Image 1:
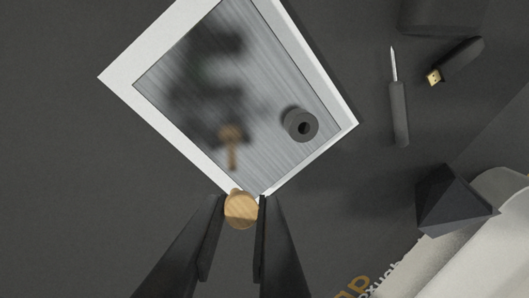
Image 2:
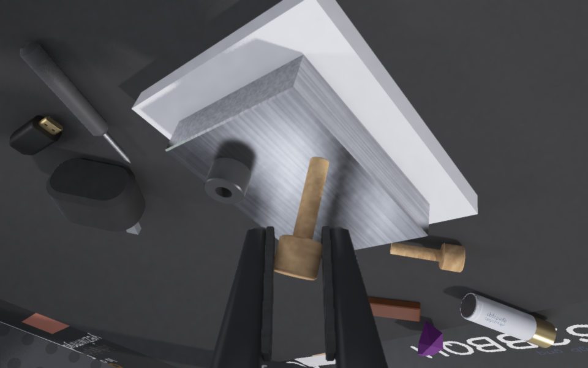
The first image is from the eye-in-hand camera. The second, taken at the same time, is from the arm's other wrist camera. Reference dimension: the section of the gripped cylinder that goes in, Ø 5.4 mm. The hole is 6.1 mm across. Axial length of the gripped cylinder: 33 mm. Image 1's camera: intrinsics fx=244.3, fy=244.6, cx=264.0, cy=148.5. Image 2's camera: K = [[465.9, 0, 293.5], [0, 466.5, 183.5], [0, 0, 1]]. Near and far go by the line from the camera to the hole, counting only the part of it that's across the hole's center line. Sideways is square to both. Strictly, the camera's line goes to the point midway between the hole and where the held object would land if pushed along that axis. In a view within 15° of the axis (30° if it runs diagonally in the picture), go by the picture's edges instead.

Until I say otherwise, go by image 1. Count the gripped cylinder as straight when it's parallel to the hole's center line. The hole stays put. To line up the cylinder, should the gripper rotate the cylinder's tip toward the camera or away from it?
Rotate the tip 18° toward the camera.

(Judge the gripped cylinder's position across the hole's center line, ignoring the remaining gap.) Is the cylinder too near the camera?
No

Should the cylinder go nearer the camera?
Yes

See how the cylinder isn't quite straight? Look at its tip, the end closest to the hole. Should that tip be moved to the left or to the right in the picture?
Right

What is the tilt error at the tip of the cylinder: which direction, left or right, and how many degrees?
Left, 9°

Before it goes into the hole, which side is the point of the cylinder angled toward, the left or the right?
It's angled toward the left.

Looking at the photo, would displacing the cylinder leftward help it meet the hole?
No
